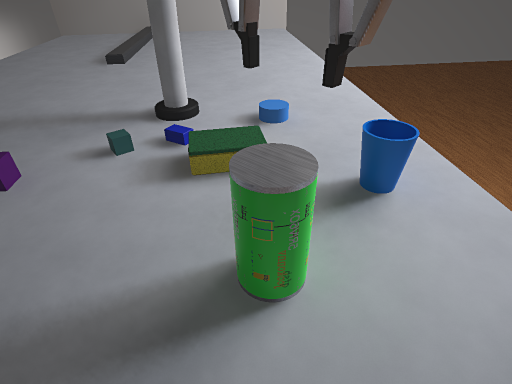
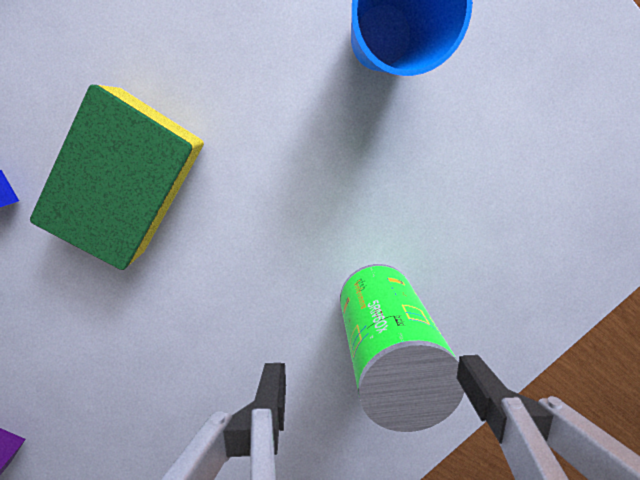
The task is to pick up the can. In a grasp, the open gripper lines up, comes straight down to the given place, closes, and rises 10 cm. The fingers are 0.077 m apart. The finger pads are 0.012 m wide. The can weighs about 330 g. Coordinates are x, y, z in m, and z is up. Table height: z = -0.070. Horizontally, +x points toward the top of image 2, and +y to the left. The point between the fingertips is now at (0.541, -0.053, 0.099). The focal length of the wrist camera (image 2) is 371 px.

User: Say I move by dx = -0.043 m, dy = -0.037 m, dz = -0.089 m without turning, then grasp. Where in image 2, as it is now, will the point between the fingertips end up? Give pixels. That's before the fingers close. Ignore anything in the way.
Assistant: (398, 336)

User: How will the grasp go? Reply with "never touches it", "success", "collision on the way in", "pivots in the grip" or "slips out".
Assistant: success

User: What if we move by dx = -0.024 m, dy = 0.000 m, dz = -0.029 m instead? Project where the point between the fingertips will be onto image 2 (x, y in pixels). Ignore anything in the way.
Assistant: (360, 371)

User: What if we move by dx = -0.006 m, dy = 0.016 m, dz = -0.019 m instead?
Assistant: (332, 355)

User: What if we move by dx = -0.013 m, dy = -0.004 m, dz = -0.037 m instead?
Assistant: (366, 345)
